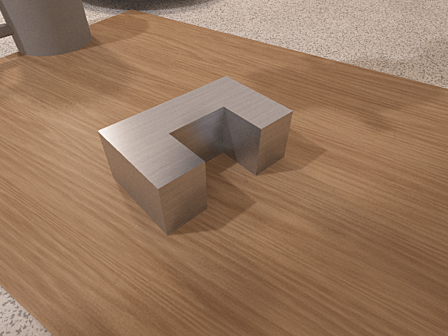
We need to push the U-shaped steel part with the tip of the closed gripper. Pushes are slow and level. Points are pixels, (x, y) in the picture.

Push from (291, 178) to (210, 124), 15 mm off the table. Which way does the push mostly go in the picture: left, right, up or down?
left

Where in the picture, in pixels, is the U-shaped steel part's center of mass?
(196, 142)

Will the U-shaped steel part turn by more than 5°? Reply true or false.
true
